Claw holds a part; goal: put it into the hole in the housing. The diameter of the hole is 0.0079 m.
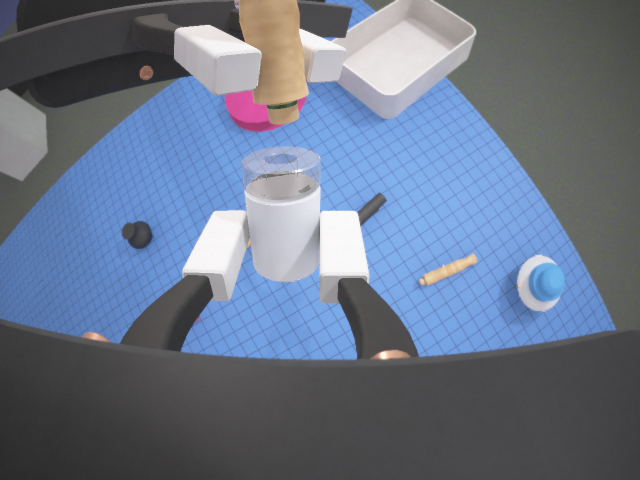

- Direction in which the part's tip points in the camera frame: [0.09, 0.78, 0.62]
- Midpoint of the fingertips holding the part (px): (286, 68)
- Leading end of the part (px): (284, 119)
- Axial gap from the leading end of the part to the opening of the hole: 9.7 mm
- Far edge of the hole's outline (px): (280, 152)
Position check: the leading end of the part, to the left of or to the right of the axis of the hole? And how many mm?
1.1 mm right
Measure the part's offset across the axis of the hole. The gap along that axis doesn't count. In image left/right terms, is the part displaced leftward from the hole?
No
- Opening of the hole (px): (280, 157)
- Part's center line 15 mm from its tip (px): (275, 56)
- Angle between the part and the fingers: 73 degrees
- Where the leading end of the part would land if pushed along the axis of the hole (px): (285, 158)
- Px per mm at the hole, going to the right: 4.1
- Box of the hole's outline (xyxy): [264, 152, 297, 163]
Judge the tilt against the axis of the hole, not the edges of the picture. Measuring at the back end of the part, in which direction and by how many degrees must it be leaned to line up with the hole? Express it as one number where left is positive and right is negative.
-7°
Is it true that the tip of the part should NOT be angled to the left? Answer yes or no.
no
